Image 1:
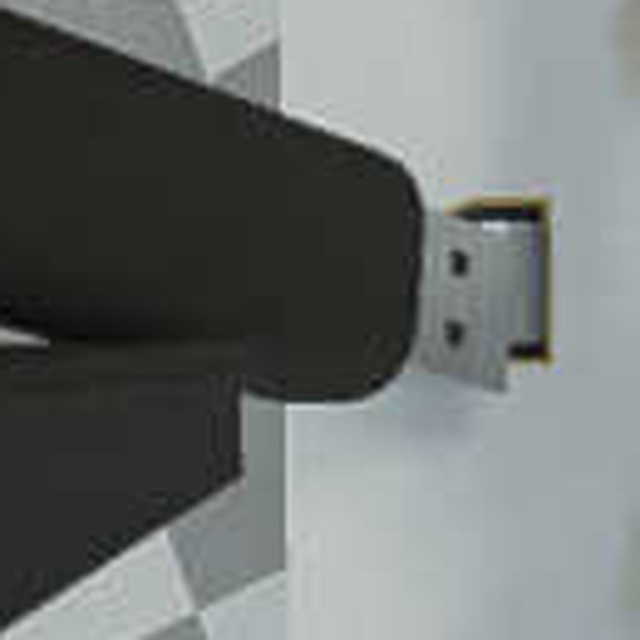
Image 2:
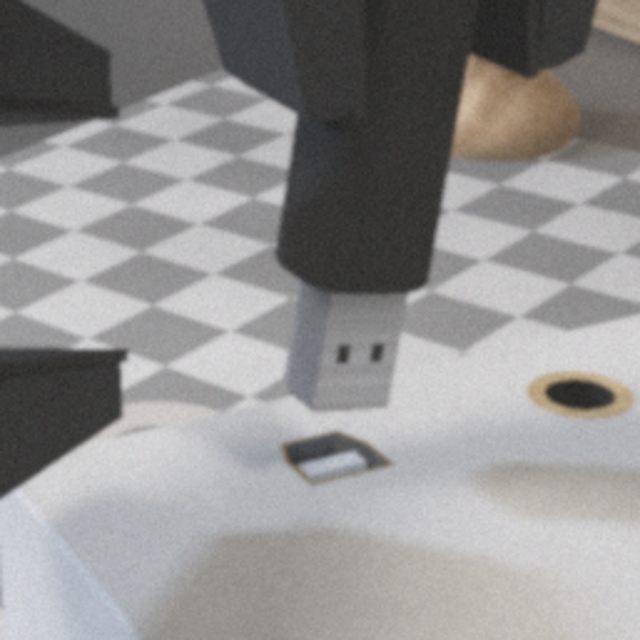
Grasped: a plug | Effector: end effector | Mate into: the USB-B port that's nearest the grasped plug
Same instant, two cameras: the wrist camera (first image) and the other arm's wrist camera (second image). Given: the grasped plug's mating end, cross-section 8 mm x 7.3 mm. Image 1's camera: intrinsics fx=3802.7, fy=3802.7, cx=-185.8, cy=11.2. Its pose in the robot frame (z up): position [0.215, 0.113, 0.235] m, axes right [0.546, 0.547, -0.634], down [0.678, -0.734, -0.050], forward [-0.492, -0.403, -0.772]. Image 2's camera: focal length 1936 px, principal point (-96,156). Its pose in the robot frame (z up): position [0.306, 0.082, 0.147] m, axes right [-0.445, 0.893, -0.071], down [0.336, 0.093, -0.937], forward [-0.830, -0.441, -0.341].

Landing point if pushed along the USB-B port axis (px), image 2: (328,472)
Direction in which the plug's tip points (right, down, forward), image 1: [0.63, 0.22, 0.74]
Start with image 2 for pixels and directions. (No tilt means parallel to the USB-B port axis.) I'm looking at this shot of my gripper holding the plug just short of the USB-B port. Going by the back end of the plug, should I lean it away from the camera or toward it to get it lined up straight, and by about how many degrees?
Toward the camera, 5.5°
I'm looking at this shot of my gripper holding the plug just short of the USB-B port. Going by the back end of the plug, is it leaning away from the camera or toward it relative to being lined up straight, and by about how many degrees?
Away from the camera, 5.5°
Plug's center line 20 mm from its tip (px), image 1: (238,248)
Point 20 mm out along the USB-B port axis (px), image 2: (331,264)
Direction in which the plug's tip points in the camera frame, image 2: [-0.09, 0.96, 0.28]
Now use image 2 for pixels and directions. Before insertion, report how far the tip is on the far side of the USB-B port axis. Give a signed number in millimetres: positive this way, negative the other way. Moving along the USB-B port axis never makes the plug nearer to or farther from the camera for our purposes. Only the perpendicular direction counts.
-3.2
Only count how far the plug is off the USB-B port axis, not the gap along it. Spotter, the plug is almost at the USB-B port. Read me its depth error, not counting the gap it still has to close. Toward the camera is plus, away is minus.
+3.2 mm
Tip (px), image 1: (450,317)
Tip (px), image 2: (329,395)
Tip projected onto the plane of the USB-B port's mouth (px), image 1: (528,315)
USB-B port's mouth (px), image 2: (330,456)
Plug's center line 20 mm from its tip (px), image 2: (363,190)
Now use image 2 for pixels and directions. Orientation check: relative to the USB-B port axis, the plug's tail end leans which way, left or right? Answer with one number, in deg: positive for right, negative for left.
8.5
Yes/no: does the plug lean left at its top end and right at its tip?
no
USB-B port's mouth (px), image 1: (483,282)
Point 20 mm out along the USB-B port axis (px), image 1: (282,284)
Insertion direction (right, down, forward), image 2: [0.07, 0.94, 0.34]
